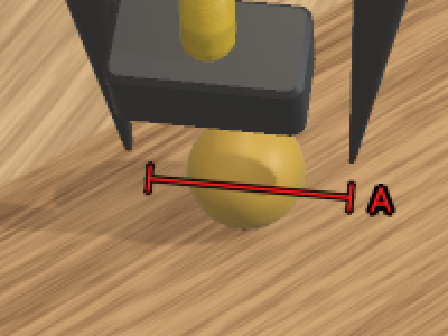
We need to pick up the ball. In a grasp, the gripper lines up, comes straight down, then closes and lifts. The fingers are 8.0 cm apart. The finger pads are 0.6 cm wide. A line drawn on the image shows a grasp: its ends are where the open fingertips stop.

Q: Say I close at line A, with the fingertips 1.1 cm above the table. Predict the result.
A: It's held firmly, and lifts cleanly.
